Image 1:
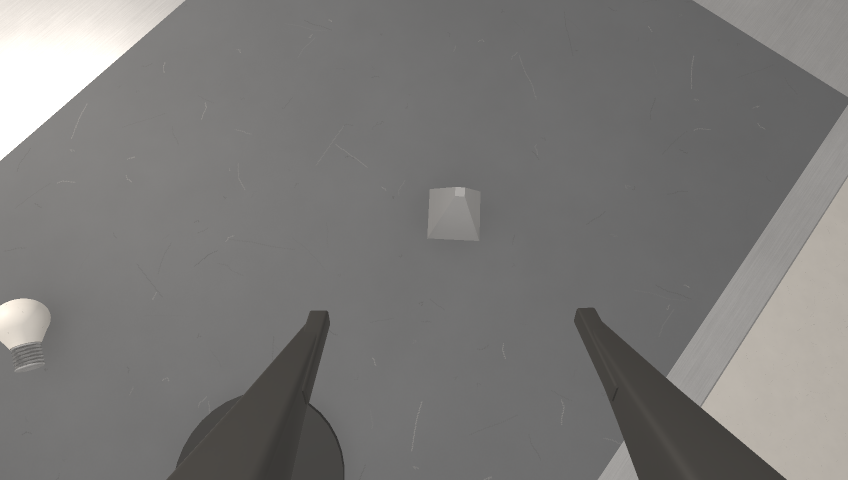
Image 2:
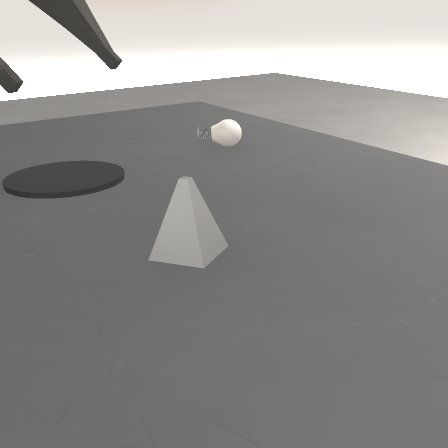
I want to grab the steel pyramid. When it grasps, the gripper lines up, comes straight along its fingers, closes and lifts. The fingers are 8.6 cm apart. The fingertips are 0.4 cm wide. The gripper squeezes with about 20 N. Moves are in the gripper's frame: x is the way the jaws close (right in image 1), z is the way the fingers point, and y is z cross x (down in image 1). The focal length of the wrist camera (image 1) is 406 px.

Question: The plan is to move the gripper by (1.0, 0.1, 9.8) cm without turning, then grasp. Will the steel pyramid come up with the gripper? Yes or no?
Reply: Yes

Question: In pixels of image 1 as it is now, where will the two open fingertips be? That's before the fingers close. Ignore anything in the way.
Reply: (380, 197) and (535, 196)

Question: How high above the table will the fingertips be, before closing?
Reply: 1.8 cm

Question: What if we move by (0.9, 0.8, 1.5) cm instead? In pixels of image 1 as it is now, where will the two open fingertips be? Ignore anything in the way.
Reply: (361, 306) and (580, 304)

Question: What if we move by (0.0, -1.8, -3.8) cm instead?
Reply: (291, 367) and (636, 364)
